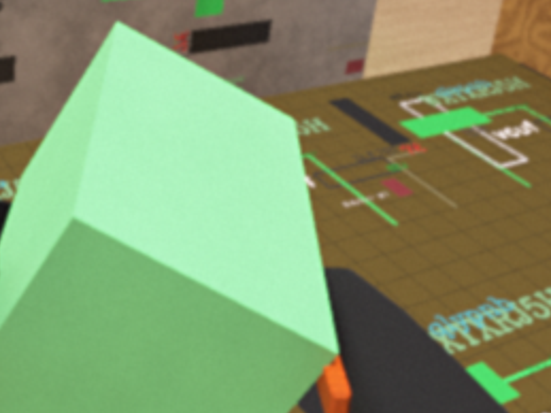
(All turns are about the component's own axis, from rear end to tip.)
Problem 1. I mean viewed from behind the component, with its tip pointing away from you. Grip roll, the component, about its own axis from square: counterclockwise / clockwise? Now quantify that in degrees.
Clockwise, 27.9°
